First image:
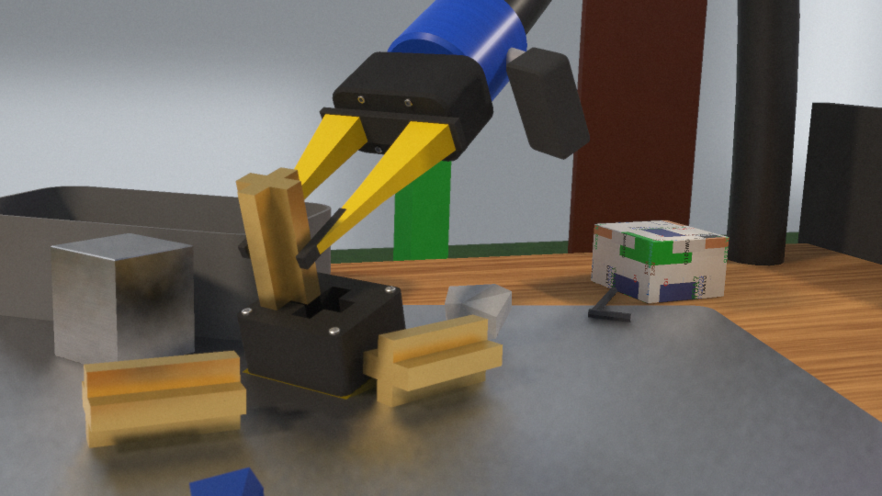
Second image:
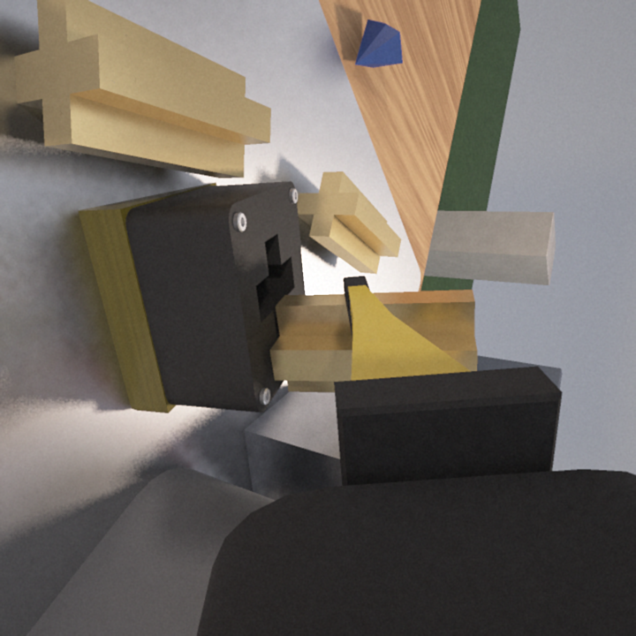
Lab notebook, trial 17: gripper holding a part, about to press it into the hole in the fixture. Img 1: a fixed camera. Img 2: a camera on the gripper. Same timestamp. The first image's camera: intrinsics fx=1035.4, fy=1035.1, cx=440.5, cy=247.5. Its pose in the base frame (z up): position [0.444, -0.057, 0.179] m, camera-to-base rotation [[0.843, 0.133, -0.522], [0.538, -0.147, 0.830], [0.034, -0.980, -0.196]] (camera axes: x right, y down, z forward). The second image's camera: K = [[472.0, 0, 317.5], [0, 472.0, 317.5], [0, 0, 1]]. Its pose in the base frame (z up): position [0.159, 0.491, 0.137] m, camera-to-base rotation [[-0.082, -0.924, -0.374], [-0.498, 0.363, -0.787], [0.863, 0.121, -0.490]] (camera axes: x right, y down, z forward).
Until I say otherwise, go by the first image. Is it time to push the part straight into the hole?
No. Swing the part's rear end 3 deg farther from the camera, pivoting on its tip. Move the part 16.2 mm right and 15.5 mm closer to the camera. Then guide it straight in.
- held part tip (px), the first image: (289, 293)
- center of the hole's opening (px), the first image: (321, 302)
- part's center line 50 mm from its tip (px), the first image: (273, 209)
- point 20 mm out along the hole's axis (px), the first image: (316, 268)
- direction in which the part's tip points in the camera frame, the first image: [0.10, 0.89, 0.44]
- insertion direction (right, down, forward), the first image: [0.10, 0.91, 0.40]
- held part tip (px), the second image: (286, 343)
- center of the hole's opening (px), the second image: (277, 286)
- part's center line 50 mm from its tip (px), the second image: (423, 343)
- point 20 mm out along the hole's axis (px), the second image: (331, 287)
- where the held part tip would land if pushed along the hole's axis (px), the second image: (284, 343)
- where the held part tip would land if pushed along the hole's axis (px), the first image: (289, 295)
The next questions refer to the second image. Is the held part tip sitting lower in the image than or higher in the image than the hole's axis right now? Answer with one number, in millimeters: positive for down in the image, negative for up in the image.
20.7
